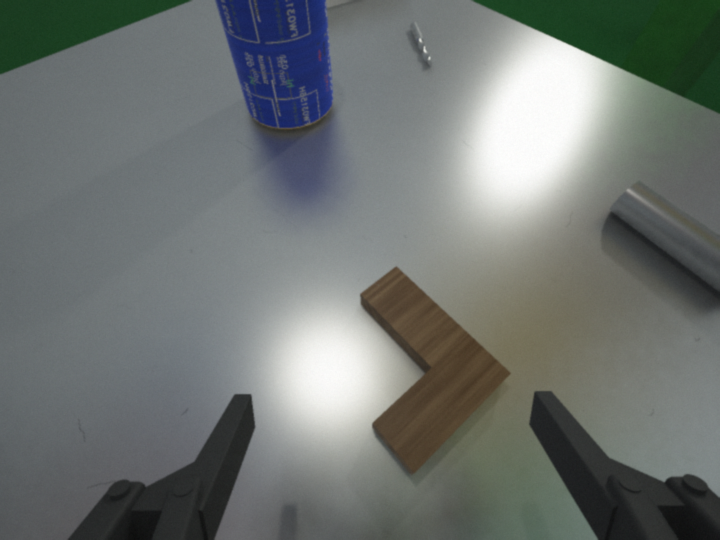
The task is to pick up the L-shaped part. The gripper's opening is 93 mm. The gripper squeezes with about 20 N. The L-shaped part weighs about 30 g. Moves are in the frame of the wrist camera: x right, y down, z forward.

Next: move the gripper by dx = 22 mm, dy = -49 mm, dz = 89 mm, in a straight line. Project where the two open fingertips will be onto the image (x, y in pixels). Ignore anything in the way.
[334, 266] and [499, 264]

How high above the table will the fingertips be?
27 mm

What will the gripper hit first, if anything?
Nothing

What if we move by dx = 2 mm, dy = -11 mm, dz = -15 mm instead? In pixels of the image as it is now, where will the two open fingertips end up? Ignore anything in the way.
[246, 392] and [561, 389]

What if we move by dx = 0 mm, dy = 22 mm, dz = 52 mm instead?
[283, 417] and [482, 415]

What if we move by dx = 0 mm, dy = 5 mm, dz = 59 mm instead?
[286, 377] and [477, 375]
